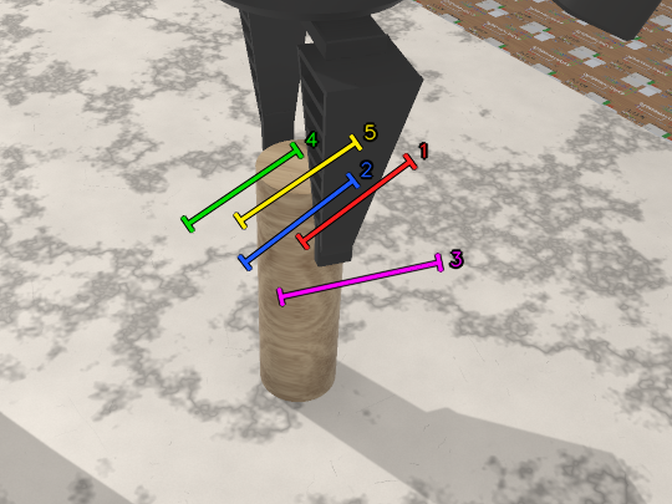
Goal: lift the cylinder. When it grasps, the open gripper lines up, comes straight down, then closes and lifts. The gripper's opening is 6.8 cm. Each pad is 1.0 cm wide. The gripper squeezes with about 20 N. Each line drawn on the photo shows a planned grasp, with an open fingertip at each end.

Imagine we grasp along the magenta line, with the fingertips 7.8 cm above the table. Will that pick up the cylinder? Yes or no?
No
